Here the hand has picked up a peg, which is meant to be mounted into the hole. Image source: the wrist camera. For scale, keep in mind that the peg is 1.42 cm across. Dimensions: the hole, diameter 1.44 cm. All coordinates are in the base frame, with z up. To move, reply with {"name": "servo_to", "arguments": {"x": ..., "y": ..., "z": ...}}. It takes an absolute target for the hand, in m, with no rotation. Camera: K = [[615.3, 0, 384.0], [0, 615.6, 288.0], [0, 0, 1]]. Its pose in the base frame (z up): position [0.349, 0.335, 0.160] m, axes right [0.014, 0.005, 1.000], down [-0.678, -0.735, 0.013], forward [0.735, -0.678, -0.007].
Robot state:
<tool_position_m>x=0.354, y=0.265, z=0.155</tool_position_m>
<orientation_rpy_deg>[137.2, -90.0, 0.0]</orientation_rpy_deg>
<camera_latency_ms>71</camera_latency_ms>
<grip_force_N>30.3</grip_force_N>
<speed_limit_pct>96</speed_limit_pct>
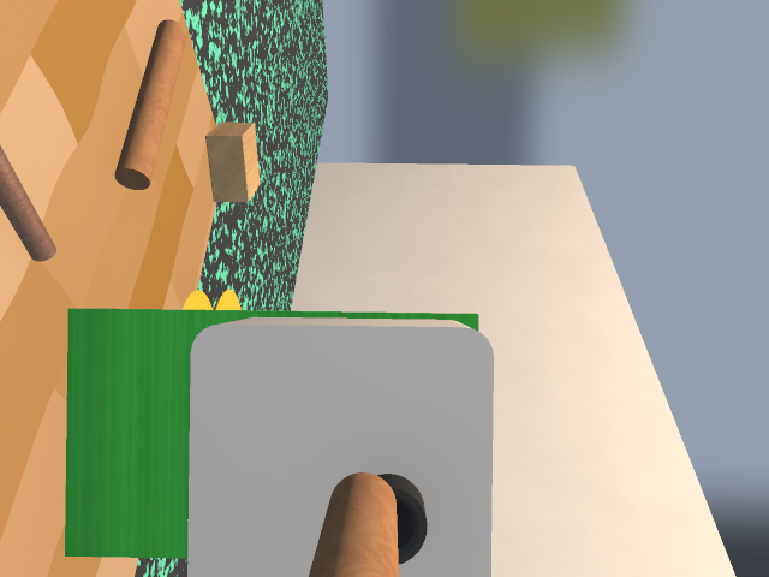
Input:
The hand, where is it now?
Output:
x=0.354, y=0.265, z=0.155
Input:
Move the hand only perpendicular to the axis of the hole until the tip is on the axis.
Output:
{"name": "servo_to", "arguments": {"x": 0.342, "y": 0.252, "z": 0.160}}
